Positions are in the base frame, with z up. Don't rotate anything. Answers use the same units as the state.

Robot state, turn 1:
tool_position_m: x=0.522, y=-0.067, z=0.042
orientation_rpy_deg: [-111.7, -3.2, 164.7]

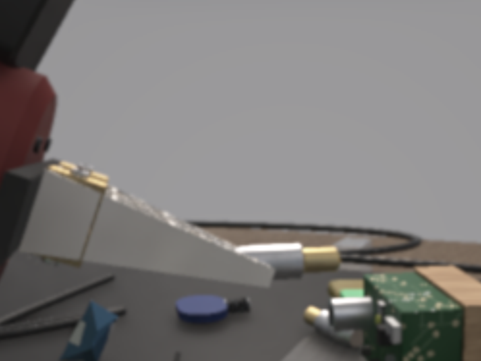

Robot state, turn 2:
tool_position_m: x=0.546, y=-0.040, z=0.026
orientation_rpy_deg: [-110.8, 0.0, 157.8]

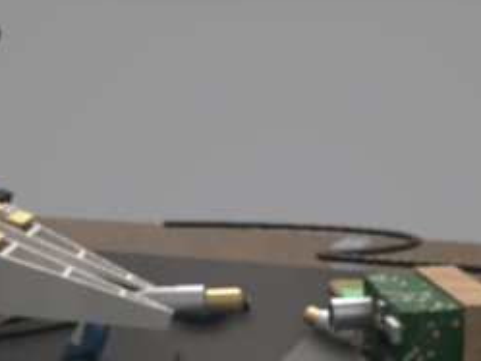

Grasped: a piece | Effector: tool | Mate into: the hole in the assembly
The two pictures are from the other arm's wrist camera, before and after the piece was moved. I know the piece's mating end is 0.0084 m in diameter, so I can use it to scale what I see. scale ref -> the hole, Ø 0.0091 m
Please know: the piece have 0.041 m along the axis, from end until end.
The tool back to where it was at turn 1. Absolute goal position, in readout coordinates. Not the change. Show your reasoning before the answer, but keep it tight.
Now at x=0.546, y=-0.040, z=0.026
Move by x=-0.024, y=-0.027, z=0.016
x: 0.546 - 0.024 = 0.522
y: -0.040 - 0.027 = -0.067
z: 0.026 + 0.016 = 0.042
So: x=0.522, y=-0.067, z=0.042
